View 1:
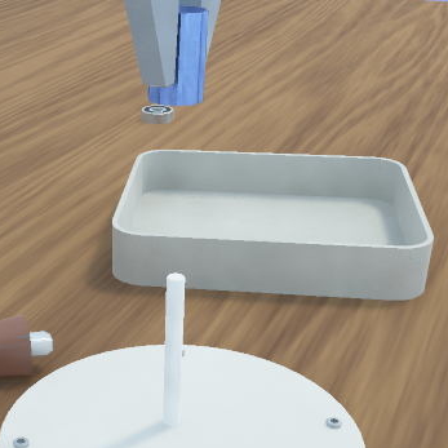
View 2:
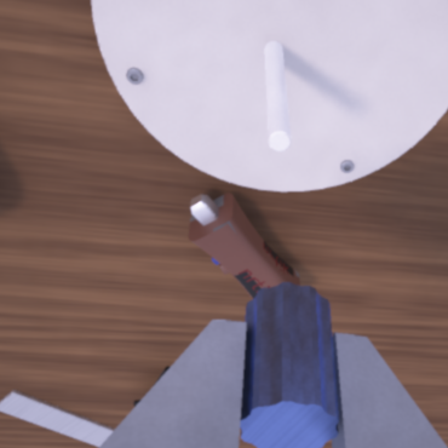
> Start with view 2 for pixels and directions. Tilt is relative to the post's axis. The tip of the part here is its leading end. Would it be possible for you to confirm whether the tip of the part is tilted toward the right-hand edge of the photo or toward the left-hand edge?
It is tilted toward the right-hand edge.
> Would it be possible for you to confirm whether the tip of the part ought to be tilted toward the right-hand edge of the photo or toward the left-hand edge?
It ought to be tilted toward the left-hand edge.
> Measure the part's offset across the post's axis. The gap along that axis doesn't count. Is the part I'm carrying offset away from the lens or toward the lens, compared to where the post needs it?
It's offset away from the lens.
